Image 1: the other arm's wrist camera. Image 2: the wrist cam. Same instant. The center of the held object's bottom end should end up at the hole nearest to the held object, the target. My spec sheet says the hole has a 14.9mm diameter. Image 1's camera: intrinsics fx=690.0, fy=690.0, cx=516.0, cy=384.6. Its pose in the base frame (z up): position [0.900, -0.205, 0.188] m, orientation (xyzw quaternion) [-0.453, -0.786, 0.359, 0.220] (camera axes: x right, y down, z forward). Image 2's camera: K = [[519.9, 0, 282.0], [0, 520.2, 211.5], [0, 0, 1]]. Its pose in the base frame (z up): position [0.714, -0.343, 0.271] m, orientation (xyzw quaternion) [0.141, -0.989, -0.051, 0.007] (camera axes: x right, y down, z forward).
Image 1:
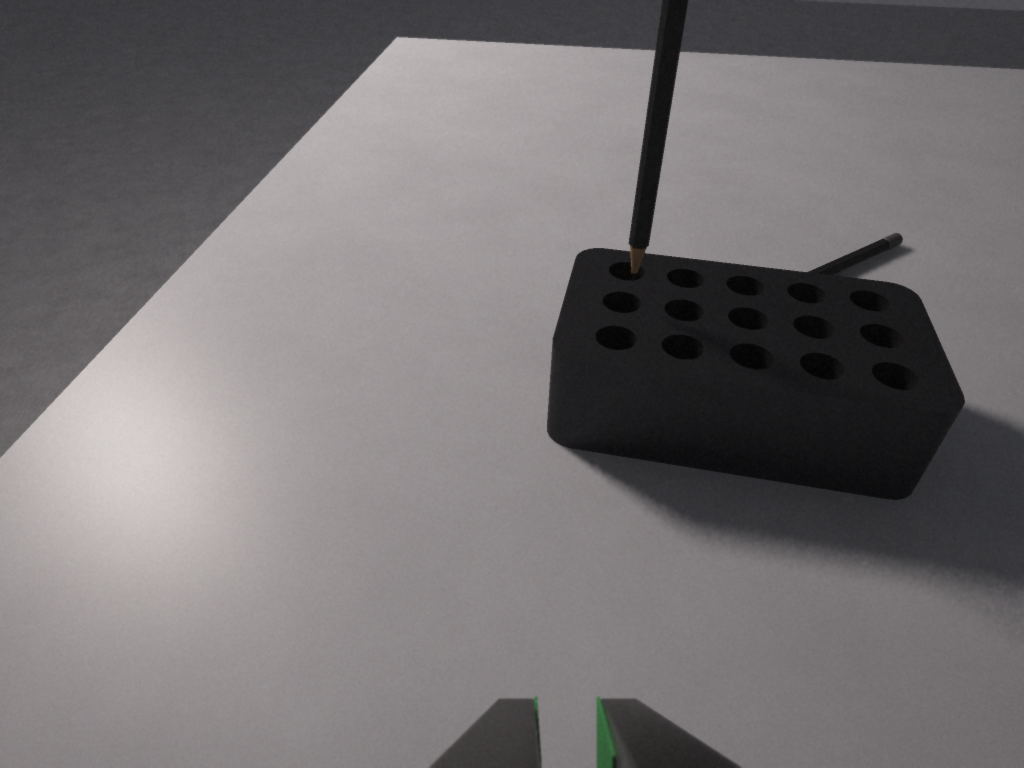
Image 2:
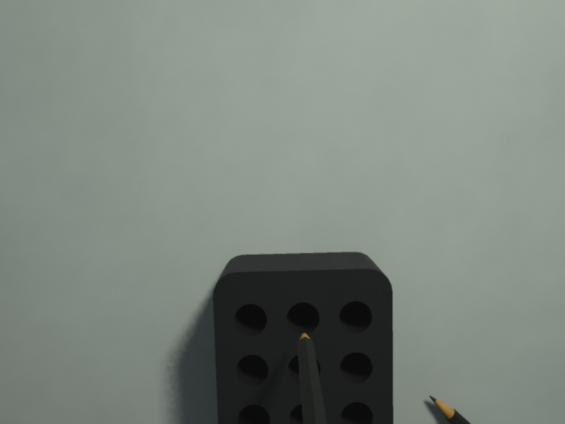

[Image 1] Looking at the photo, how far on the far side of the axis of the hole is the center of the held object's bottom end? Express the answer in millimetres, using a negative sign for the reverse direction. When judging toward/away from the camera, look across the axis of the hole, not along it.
-0.2

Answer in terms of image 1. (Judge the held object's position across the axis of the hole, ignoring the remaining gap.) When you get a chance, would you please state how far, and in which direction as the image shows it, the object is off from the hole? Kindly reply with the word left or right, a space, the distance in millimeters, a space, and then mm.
right 3.1 mm
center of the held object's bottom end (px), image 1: [633, 280]
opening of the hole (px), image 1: [621, 302]
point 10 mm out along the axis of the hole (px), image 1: [624, 279]
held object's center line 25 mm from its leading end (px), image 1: [642, 219]
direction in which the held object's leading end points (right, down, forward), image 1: [-0.02, 0.76, 0.65]
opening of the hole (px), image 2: [303, 318]
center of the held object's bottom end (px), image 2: [303, 332]
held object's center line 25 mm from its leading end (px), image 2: [306, 354]
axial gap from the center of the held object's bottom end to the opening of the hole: 10.0 mm
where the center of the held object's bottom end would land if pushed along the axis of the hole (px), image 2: [302, 325]
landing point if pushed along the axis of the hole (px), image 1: [629, 303]
